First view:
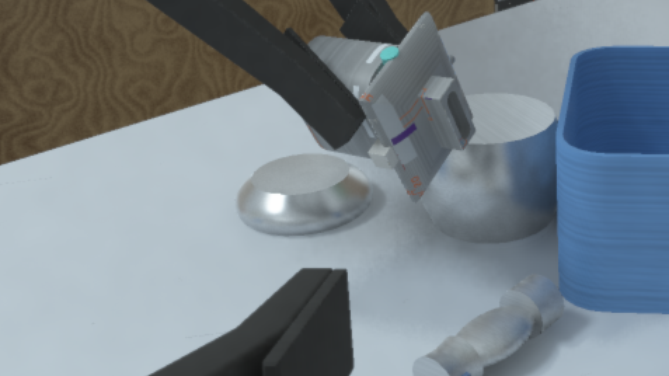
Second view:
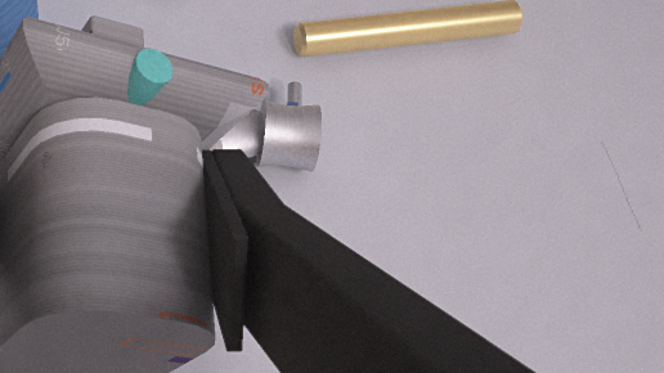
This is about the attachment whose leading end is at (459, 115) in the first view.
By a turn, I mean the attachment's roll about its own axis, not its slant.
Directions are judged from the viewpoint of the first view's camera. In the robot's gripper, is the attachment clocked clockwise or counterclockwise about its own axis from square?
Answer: counterclockwise
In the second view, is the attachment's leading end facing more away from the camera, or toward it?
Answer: away
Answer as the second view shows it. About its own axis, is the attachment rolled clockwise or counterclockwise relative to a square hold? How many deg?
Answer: clockwise, 23.8 degrees
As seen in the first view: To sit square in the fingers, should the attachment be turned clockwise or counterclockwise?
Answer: clockwise
